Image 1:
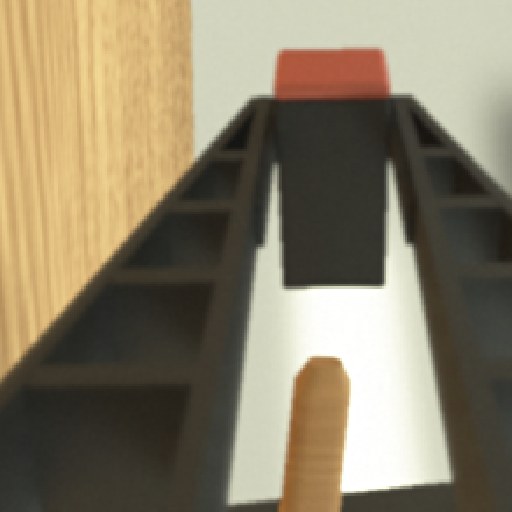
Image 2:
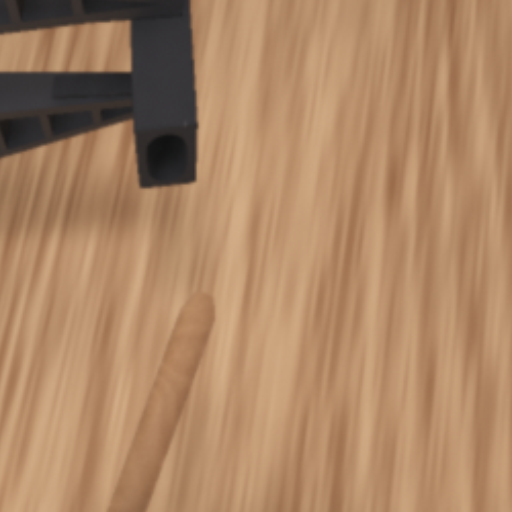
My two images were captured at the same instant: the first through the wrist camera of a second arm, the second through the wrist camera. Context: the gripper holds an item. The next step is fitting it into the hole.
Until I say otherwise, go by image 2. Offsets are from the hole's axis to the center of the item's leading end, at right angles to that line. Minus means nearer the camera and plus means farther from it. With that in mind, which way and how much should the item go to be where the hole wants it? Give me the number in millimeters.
-1.9 mm
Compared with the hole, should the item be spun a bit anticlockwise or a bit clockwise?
anticlockwise
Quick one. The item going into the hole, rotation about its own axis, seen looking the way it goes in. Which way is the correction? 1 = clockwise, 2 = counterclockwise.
2
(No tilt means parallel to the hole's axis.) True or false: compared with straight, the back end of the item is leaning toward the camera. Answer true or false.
false
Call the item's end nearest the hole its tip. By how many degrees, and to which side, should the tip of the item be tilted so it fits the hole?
22° to the left
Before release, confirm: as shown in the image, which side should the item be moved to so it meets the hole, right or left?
Left
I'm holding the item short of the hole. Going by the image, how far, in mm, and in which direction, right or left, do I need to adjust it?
5.3 mm, left
